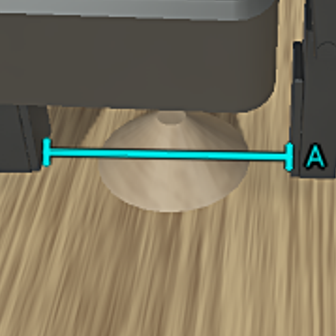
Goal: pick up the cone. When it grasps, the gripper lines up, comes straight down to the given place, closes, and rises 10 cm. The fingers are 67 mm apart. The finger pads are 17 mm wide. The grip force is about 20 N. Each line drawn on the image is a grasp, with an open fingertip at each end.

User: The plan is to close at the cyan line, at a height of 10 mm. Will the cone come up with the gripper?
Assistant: No
